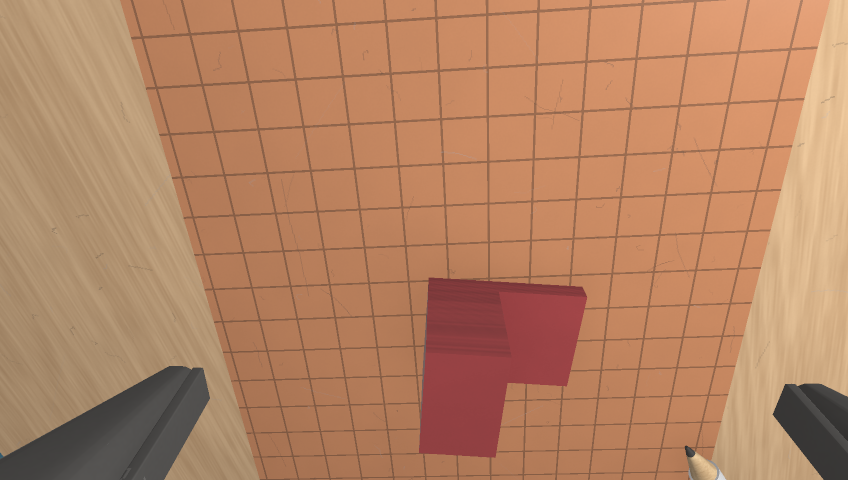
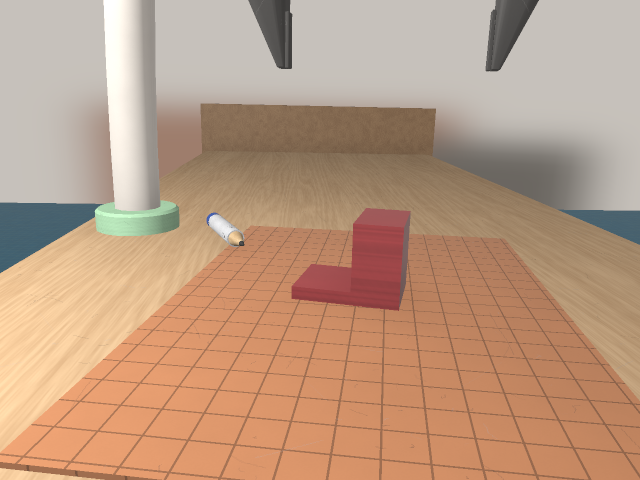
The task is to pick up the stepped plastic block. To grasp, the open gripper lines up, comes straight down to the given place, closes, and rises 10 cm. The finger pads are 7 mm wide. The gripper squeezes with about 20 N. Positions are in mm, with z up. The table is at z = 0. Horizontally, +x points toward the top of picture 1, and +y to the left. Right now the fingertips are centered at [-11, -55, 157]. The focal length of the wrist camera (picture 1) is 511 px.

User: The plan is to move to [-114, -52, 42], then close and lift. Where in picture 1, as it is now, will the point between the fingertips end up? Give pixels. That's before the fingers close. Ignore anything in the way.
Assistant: [448, 386]

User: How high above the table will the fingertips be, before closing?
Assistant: 42 mm

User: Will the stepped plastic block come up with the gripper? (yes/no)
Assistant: yes

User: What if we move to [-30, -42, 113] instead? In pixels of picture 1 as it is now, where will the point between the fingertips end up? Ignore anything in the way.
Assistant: [422, 327]

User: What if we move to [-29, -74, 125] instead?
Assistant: [551, 355]

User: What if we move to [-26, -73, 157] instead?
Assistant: [578, 453]

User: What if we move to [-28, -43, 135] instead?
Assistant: [422, 375]
